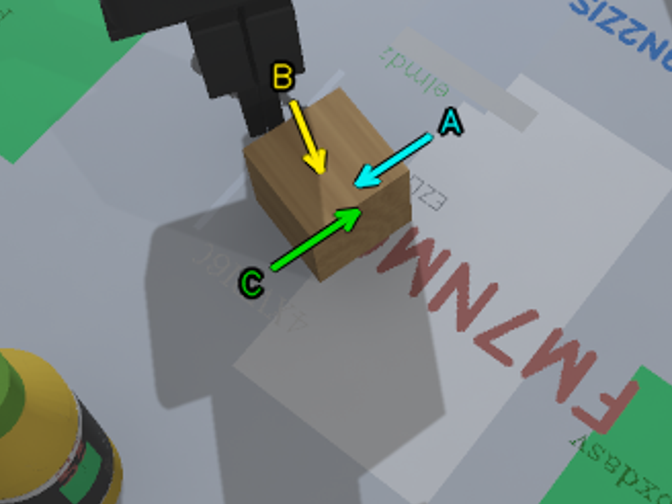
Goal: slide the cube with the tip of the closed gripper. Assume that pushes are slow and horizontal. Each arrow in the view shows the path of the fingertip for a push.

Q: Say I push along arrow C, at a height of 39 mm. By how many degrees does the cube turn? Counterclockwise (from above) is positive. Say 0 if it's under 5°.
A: 38
